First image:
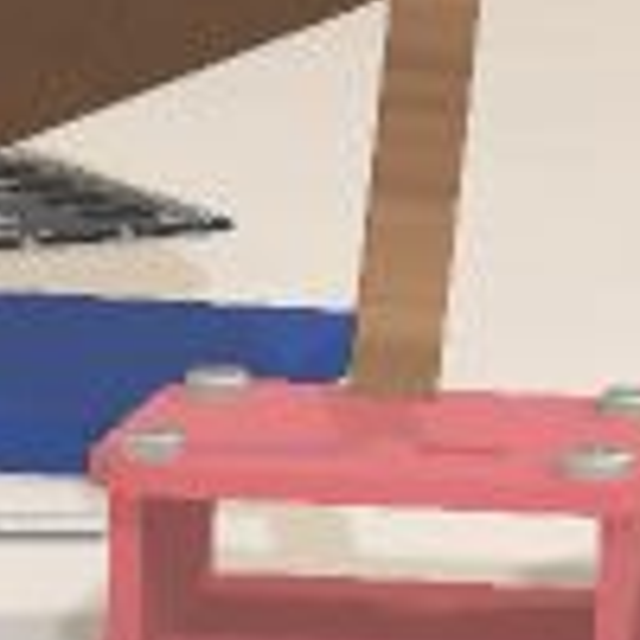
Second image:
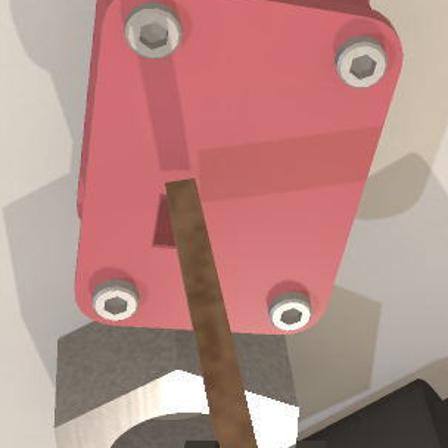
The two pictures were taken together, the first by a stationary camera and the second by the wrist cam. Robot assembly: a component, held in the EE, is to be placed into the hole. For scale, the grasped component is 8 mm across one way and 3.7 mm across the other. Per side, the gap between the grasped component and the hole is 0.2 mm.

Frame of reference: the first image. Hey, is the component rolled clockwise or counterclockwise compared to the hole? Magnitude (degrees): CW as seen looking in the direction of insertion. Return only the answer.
15° counterclockwise
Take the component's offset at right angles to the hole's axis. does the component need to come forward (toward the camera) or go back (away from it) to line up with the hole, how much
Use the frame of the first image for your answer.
forward, 1.3 mm
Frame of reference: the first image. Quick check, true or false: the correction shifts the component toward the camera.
True
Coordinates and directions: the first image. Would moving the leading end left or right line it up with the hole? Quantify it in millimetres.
6.3 mm right
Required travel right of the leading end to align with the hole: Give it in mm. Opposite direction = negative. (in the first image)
6.3
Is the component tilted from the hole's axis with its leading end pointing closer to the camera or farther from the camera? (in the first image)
Closer
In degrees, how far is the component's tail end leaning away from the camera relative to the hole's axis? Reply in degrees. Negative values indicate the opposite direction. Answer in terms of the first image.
5
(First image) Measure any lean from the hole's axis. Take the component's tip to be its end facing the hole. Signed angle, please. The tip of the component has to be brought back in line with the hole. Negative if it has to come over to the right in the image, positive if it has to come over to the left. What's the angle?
-5°
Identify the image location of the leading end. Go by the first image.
[392, 396]
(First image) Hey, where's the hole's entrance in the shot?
[459, 449]
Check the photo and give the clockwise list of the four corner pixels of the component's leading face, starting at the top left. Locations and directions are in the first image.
[347, 390], [433, 397], [436, 403], [349, 396]
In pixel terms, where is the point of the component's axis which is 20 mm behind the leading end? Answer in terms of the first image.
[415, 182]
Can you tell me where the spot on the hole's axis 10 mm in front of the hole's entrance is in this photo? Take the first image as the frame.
[461, 343]
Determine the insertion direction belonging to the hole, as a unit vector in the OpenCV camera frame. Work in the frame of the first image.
[-0.03, 0.99, 0.13]
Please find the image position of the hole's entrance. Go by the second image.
[173, 222]
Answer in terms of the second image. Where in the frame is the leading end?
[183, 204]
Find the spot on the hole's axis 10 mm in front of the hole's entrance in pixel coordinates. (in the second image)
[177, 271]
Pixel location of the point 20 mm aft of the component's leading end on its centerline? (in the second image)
[209, 322]
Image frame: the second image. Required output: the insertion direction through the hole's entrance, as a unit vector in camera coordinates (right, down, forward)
[-0.20, -0.66, 0.72]
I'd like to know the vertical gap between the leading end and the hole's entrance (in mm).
4.6
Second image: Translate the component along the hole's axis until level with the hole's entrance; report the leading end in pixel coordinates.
[181, 183]
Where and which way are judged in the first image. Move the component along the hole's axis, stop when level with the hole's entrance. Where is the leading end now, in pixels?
[391, 445]
